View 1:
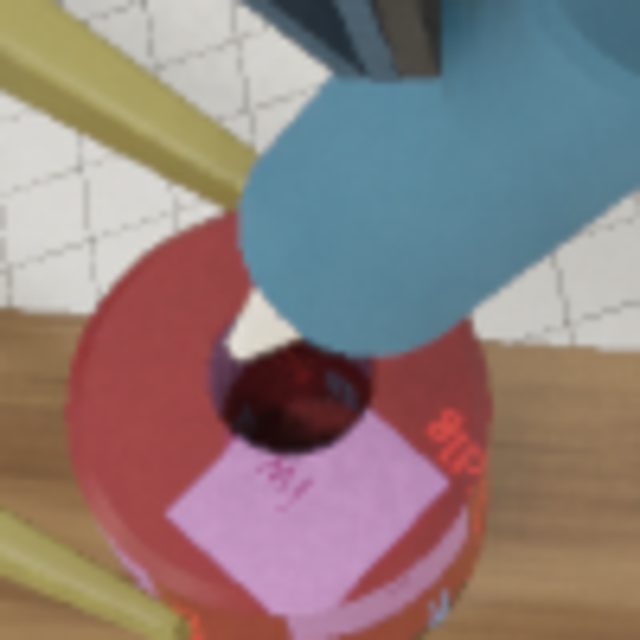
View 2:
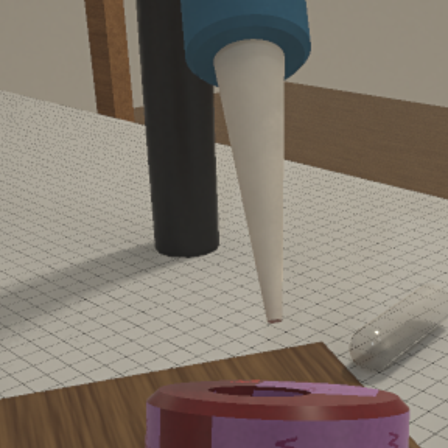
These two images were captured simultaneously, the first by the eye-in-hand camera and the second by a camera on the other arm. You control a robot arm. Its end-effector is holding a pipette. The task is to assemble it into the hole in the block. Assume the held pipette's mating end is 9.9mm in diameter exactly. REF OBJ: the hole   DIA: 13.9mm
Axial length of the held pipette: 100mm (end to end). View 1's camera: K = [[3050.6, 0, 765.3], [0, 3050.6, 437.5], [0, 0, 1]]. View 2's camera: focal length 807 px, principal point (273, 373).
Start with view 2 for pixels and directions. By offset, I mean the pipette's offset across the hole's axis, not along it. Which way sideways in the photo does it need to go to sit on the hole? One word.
left
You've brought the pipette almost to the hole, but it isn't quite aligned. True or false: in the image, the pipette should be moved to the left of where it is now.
True
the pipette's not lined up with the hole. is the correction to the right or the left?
to the left
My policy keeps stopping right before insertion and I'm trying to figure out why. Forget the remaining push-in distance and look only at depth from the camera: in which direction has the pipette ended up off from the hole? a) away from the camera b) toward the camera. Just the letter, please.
b
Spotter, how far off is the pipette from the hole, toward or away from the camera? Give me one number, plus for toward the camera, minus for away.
+3.0 mm
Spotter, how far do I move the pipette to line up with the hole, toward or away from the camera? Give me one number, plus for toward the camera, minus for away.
-3.0 mm
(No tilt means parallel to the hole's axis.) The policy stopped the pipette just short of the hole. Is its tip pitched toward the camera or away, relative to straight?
Its tip is pitched toward the camera.
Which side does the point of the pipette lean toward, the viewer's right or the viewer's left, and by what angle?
The viewer's right, 7°
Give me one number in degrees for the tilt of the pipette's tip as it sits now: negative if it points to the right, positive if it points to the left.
-7°
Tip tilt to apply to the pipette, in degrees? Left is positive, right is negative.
+7°
